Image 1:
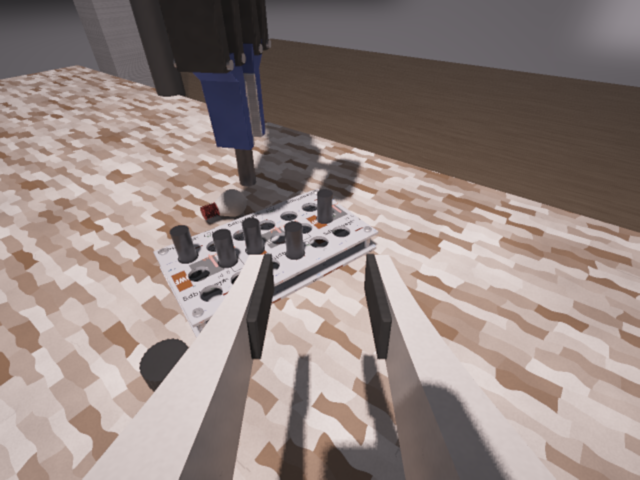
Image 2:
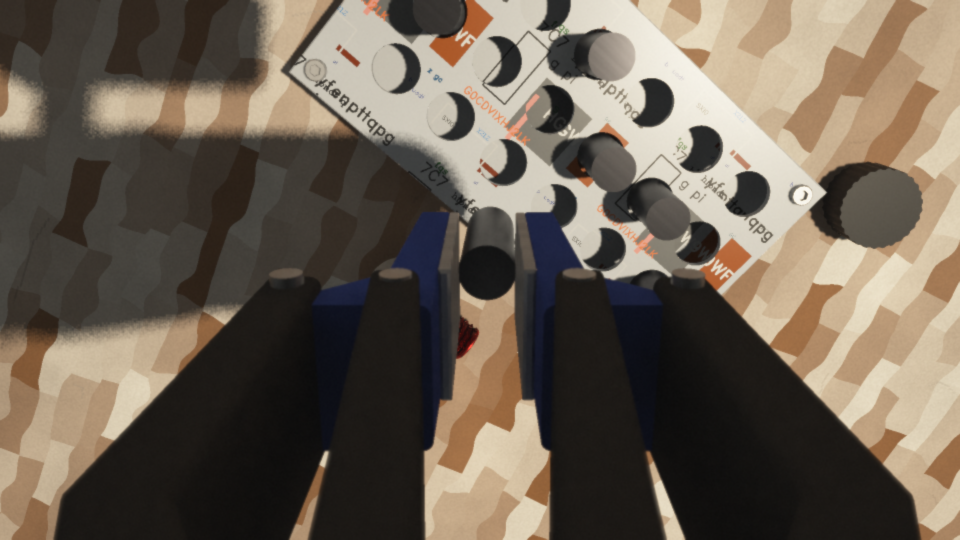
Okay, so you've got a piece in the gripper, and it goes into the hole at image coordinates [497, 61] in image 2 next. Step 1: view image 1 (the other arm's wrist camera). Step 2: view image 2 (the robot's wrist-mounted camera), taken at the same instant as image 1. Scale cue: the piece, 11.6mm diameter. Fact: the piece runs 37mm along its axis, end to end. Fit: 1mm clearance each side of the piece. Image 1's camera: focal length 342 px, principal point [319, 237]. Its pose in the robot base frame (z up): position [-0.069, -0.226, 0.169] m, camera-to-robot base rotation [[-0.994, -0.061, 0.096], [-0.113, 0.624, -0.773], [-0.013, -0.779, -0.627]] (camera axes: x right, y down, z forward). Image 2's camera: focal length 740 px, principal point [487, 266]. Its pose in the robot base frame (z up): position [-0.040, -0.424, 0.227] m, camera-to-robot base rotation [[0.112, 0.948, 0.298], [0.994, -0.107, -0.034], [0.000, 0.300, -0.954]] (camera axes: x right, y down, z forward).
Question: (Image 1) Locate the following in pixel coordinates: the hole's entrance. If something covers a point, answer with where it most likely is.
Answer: [303, 228]

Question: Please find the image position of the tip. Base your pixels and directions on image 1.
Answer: [248, 182]

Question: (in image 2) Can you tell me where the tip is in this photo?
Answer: [490, 229]

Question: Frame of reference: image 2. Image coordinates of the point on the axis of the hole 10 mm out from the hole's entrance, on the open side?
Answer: [497, 63]

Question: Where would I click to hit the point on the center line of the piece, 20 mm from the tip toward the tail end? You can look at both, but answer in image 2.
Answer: [488, 250]

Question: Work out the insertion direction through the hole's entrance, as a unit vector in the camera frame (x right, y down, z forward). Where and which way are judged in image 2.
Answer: [0.00, -0.30, 0.95]

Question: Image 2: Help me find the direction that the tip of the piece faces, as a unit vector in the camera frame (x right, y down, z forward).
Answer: [0.02, -0.28, 0.96]

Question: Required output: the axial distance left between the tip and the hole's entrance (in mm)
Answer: 32.5

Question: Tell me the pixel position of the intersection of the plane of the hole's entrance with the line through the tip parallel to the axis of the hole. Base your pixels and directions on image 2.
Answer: [490, 201]

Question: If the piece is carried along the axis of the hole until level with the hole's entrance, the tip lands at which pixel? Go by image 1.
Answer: [254, 220]

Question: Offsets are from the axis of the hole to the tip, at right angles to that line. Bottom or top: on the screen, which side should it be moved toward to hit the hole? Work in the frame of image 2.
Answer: top

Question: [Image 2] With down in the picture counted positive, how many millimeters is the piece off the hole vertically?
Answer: 38.9 mm

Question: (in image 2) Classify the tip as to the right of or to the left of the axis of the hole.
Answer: Left

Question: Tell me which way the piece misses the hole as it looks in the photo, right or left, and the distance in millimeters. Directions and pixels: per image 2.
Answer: Left, 1.9 millimeters

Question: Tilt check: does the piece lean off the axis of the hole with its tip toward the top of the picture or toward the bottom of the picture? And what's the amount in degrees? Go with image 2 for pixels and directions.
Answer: 1 degree down

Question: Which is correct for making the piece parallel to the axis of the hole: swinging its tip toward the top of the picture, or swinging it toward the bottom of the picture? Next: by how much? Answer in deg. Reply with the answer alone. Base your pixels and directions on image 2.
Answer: 1 degree up

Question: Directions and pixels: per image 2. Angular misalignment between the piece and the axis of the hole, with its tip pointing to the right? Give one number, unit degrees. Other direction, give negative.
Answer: 1

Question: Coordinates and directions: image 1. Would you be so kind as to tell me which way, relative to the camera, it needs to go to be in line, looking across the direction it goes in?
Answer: Toward the camera

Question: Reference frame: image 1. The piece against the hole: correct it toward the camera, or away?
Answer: toward the camera

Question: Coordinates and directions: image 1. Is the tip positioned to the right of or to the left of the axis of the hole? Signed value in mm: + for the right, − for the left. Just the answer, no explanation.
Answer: -35.3

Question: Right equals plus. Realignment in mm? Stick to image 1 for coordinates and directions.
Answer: 35.3 mm

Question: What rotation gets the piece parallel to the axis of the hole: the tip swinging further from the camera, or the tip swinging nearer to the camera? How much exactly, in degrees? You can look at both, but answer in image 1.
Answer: 1 degree further

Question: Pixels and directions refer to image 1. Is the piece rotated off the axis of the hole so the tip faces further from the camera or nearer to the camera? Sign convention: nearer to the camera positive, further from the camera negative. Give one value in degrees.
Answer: 1
